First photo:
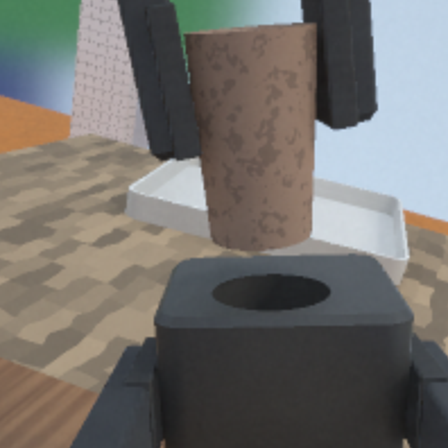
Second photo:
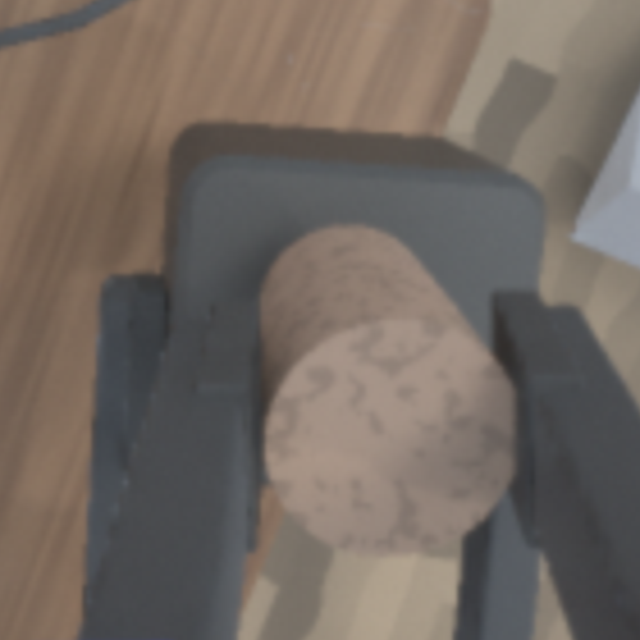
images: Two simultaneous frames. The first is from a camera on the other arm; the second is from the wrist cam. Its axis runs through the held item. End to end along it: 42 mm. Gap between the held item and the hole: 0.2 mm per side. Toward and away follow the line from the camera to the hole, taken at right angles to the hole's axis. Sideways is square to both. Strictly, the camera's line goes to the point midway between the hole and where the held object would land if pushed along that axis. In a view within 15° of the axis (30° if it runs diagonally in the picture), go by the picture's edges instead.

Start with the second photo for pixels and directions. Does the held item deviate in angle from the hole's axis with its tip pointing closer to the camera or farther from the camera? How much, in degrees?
3° closer
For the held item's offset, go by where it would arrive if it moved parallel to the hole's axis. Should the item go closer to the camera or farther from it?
Farther
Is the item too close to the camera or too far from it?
Too close
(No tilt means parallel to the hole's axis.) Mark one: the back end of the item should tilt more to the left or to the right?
right
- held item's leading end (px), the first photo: (261, 234)
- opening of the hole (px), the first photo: (271, 291)
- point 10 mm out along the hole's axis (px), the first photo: (270, 244)
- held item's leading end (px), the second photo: (345, 308)
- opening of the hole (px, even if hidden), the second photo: (338, 381)
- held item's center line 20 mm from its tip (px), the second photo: (365, 363)
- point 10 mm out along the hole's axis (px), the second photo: (350, 403)
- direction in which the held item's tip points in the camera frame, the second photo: [-0.05, -0.31, 0.95]
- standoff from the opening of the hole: 9 mm
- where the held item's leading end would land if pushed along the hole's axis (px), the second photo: (334, 292)
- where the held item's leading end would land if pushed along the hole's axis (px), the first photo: (261, 274)
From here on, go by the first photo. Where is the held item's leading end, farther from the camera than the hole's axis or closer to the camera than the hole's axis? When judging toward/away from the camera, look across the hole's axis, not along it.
farther
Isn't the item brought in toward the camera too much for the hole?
No
